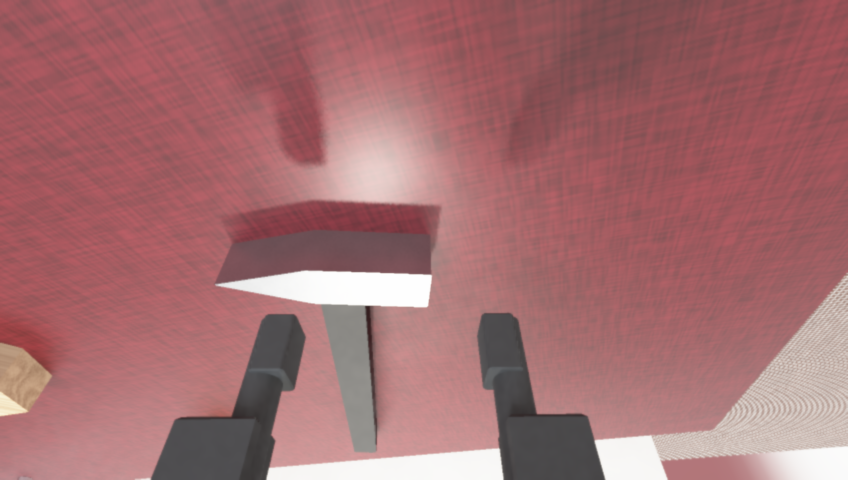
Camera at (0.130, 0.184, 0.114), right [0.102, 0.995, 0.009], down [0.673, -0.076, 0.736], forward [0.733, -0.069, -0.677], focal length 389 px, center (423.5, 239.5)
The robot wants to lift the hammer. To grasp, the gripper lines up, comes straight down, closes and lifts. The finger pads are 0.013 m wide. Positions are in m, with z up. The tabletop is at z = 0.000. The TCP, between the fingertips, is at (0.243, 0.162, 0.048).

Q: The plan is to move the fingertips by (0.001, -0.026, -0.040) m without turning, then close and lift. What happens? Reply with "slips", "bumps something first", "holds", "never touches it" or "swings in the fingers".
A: bumps something first

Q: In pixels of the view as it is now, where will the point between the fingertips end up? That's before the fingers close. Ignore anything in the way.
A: (333, 244)

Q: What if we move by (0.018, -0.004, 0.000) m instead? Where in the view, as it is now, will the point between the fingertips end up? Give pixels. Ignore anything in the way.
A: (388, 351)

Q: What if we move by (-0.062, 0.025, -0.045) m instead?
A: (448, 75)

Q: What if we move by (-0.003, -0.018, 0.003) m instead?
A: (334, 332)

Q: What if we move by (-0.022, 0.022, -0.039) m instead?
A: (448, 192)

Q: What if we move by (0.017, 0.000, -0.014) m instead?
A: (399, 315)

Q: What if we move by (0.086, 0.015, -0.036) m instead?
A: (446, 346)

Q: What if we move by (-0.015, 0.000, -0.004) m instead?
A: (383, 288)
